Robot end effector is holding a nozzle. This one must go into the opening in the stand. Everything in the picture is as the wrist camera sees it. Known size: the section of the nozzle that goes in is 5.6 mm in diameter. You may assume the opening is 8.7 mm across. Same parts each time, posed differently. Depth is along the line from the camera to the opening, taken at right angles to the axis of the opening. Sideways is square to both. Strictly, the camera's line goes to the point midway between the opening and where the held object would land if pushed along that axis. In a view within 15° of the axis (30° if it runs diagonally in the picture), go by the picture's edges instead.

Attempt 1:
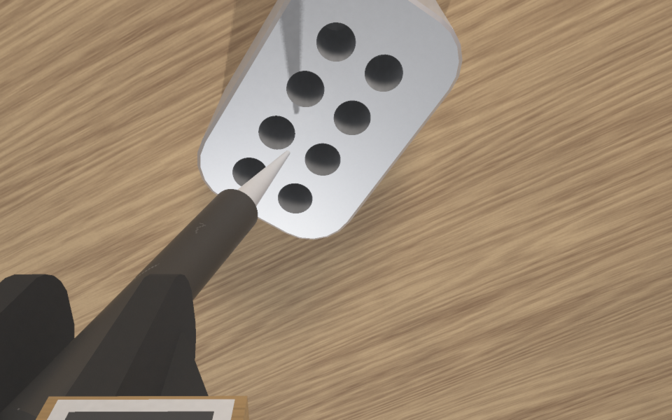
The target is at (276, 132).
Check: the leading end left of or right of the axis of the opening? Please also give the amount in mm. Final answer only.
Right, 3.3 mm
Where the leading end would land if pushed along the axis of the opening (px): (289, 140)

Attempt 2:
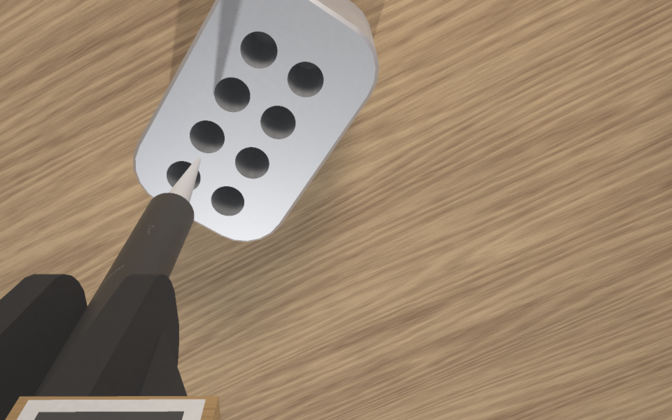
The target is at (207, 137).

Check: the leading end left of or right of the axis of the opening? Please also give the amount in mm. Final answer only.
Right, 0.6 mm
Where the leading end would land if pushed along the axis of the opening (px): (207, 142)

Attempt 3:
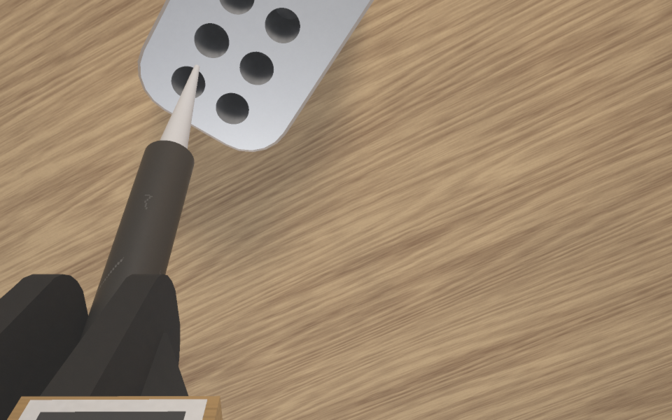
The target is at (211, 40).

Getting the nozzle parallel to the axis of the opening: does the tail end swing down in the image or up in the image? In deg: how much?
Up, 20°

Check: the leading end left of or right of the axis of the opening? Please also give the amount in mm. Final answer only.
Right, 1.4 mm
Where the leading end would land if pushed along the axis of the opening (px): (217, 36)

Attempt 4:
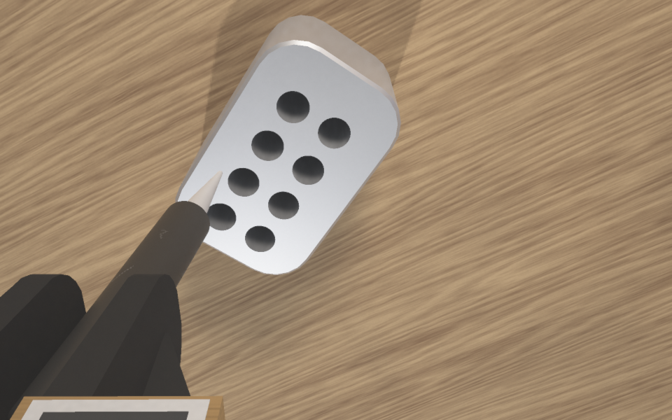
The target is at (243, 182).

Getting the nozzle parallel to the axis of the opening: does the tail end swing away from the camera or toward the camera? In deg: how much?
Away, 1°

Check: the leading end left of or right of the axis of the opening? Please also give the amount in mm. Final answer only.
Left, 6.2 mm
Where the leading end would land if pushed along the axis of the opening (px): (233, 140)

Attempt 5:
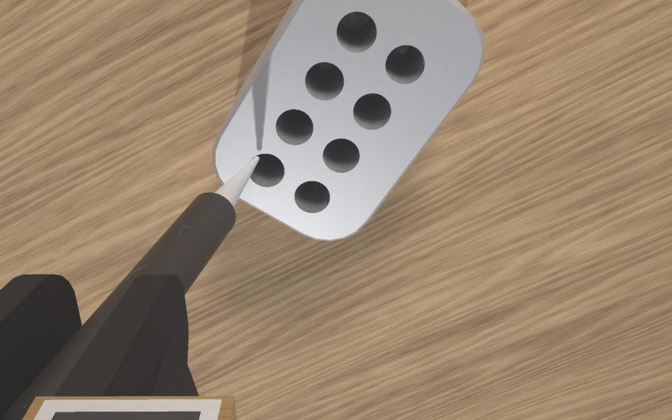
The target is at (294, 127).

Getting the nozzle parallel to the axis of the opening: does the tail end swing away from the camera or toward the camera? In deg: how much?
Toward, 4°

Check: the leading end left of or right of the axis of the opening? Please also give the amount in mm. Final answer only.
Left, 6.6 mm
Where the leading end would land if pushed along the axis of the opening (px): (257, 155)

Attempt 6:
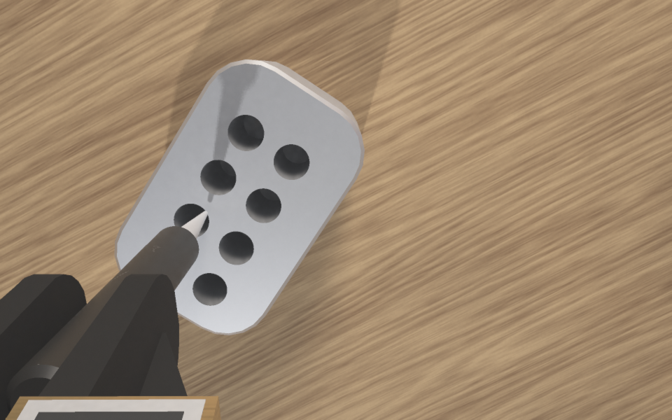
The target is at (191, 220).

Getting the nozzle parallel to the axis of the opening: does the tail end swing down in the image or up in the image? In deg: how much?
Up, 1°

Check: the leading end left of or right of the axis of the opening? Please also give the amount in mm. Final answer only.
Right, 4.0 mm
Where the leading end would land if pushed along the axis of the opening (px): (207, 210)

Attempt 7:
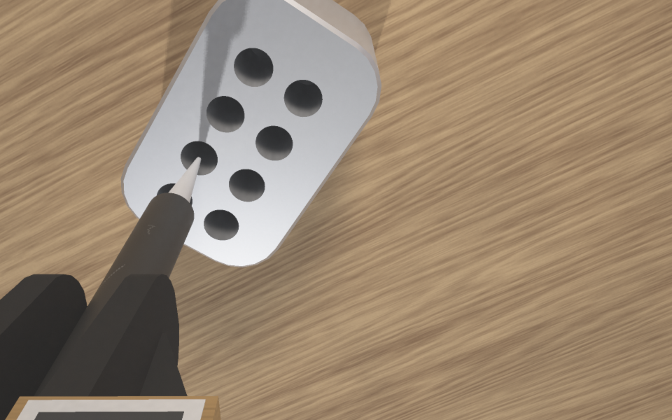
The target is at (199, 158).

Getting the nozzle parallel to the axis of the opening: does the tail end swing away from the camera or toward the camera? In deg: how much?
0°

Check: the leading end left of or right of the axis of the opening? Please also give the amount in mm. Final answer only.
0.0 mm
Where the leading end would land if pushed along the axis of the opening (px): (199, 158)

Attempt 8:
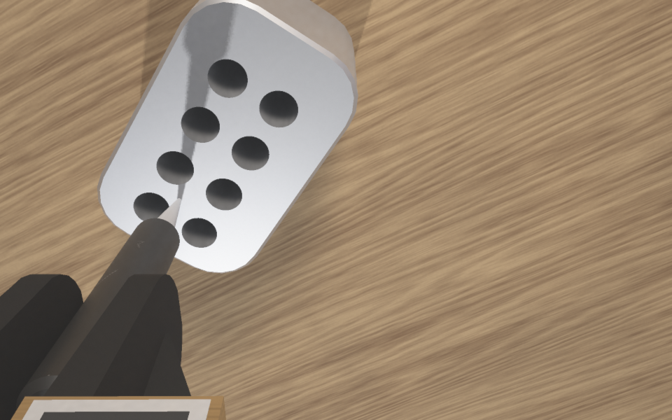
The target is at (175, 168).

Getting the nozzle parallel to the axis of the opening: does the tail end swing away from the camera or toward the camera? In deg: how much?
Away, 13°

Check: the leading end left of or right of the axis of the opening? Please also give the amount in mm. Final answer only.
Right, 3.9 mm
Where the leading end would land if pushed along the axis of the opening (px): (179, 199)
